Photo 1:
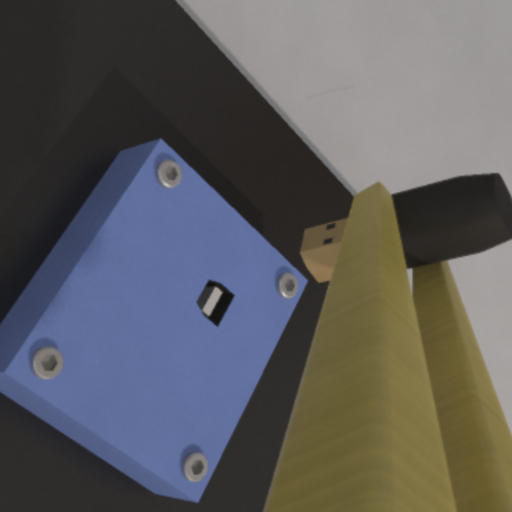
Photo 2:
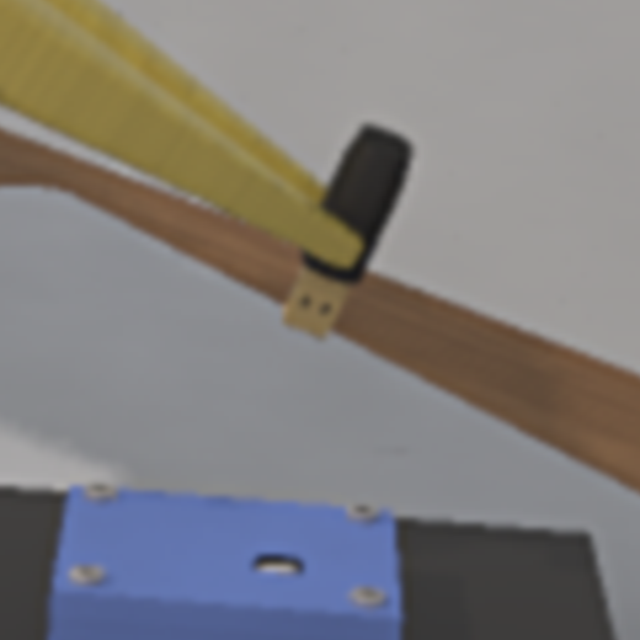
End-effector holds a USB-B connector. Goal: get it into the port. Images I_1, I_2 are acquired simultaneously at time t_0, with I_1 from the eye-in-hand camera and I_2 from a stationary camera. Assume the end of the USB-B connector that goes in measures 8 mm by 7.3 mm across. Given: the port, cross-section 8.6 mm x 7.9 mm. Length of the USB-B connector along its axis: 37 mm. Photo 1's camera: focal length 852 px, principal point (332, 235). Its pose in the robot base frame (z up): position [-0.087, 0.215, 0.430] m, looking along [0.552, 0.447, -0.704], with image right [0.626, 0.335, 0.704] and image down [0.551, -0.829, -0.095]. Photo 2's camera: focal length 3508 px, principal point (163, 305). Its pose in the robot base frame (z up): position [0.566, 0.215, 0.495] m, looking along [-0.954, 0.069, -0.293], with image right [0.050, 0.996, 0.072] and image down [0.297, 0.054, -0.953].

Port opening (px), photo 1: (214, 301)
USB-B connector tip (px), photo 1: (311, 253)
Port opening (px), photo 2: (278, 563)
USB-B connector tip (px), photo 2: (303, 323)
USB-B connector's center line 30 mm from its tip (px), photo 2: (371, 175)
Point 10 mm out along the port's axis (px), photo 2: (283, 508)
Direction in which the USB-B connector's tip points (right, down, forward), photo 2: [-0.36, 0.83, 0.43]
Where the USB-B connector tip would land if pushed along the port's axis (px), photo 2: (284, 541)
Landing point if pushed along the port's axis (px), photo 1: (183, 268)
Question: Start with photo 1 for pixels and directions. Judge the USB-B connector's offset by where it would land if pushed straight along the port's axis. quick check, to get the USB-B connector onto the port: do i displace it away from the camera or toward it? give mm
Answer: away from the camera, 7.5 mm
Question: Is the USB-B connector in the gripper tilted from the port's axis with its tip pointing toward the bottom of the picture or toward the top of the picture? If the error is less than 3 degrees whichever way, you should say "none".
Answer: Down
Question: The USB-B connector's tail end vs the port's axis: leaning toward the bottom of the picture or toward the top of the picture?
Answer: Up
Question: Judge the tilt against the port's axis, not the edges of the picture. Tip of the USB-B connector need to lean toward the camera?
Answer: No
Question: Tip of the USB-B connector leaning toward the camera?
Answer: Yes
